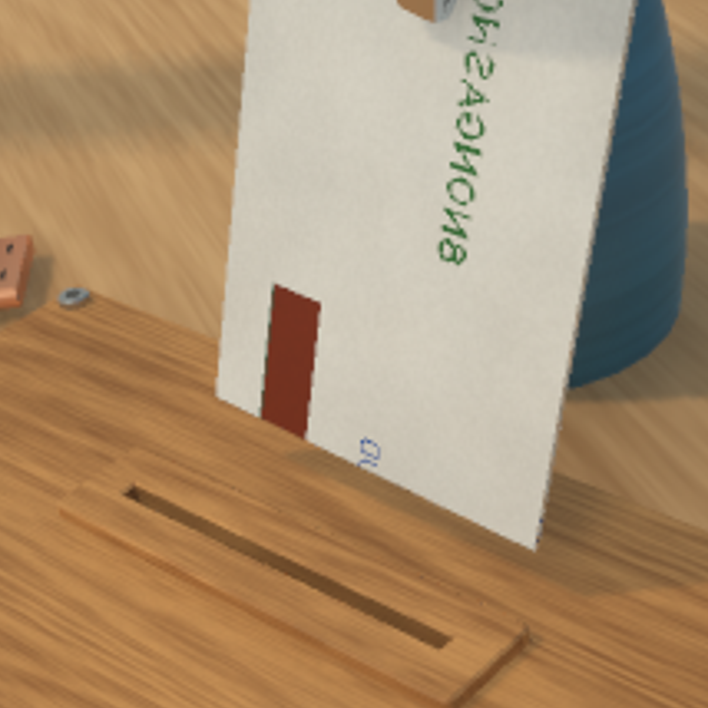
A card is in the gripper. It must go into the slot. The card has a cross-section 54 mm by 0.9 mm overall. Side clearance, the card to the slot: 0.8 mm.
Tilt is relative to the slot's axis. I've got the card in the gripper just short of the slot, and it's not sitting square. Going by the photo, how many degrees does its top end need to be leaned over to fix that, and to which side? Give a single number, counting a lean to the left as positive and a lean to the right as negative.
15.2°

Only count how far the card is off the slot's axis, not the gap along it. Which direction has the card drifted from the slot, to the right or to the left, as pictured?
It has drifted to the right.

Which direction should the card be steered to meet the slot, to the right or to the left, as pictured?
It should be steered to the left.

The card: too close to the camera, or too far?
Too far

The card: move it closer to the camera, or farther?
Closer

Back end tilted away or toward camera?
away
